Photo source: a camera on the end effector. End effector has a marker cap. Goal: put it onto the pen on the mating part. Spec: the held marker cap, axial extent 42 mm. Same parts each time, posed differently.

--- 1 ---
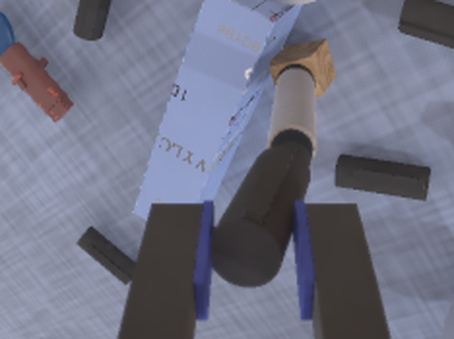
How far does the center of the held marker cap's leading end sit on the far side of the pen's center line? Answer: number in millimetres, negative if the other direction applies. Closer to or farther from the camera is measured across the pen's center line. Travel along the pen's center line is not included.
-3.9

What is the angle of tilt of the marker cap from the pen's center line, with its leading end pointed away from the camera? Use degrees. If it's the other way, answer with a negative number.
4
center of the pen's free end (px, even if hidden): [290, 167]
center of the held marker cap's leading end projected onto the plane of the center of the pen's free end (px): [283, 154]
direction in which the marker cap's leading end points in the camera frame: [0.22, -0.48, 0.85]
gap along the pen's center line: 11.8 mm

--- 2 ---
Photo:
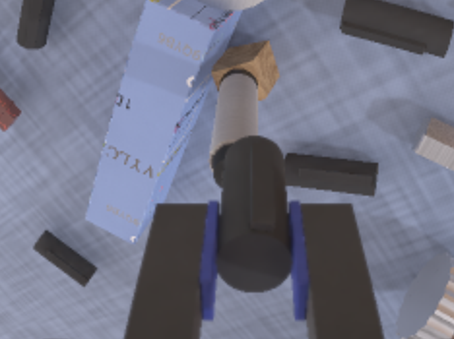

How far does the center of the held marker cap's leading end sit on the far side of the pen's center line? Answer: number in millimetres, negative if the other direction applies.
-12.5

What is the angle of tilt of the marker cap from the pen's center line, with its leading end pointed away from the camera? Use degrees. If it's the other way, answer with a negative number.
-1
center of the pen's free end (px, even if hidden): [232, 183]
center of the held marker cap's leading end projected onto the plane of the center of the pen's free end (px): [254, 145]
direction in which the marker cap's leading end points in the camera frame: [0.00, -0.59, 0.80]
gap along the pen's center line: 9.5 mm
